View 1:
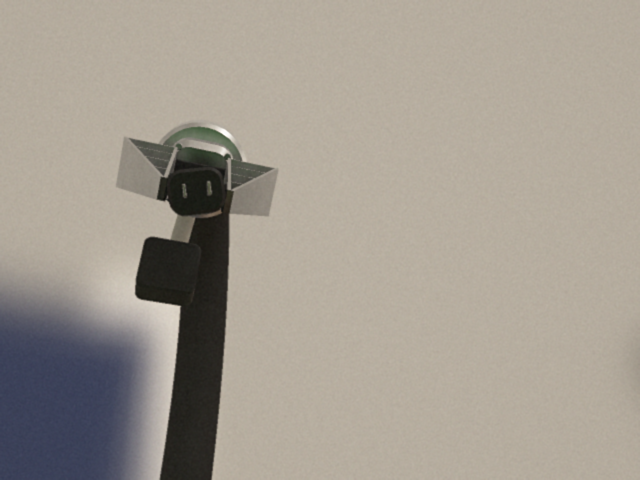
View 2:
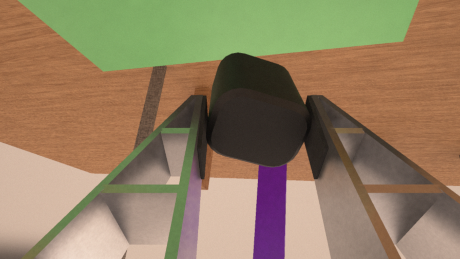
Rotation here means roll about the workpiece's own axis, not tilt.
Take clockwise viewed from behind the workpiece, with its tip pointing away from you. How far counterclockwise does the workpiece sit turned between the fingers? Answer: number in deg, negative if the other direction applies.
-18

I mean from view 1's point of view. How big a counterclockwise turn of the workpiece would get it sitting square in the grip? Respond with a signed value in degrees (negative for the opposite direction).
-18
